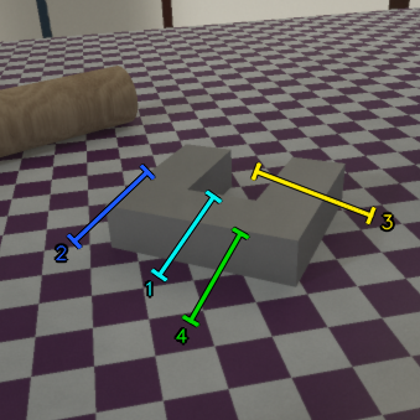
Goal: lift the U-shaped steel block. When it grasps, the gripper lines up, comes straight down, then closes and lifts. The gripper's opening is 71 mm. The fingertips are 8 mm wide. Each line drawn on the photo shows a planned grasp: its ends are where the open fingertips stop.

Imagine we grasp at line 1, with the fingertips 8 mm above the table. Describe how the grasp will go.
A finger hits the U-shaped steel block on the way in.
